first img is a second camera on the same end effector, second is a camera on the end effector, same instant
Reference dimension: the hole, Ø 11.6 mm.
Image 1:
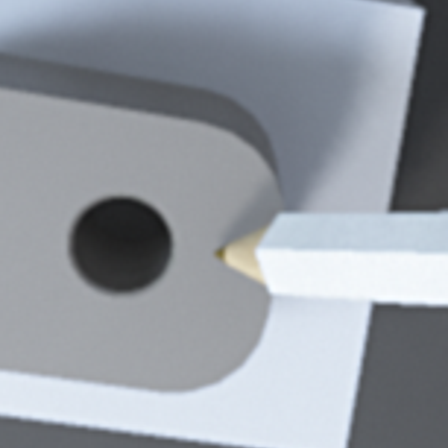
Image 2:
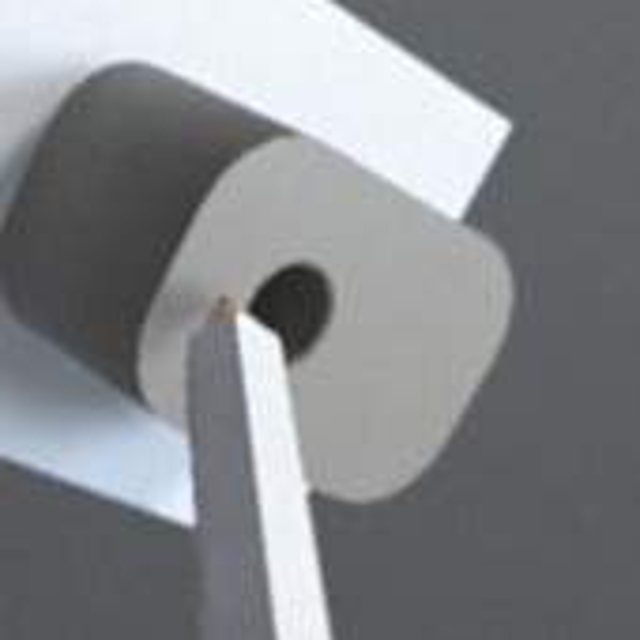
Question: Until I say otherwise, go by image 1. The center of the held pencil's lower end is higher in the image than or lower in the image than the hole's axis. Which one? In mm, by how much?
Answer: lower, 1 mm

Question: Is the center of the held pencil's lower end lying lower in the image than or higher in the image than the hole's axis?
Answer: lower

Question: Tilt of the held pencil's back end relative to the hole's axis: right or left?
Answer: right

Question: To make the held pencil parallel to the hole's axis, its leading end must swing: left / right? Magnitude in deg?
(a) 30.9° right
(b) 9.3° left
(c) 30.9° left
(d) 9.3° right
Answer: a

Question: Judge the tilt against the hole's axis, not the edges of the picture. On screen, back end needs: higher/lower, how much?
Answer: Lower, 8.7°

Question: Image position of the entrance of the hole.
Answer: [122, 245]

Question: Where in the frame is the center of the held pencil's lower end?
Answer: [217, 253]

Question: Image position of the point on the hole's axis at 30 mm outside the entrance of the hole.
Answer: [106, 308]

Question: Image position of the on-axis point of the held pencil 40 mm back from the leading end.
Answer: [422, 259]

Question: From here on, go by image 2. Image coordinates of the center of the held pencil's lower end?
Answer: [224, 299]

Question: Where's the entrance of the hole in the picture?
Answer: [288, 318]

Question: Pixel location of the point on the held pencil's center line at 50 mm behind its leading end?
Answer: [249, 516]

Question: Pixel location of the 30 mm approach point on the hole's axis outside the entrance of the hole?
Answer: [470, 423]

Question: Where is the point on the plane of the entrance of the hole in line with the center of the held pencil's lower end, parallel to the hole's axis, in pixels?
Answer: [215, 294]

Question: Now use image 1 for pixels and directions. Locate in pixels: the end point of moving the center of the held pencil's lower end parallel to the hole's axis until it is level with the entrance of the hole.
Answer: [217, 250]
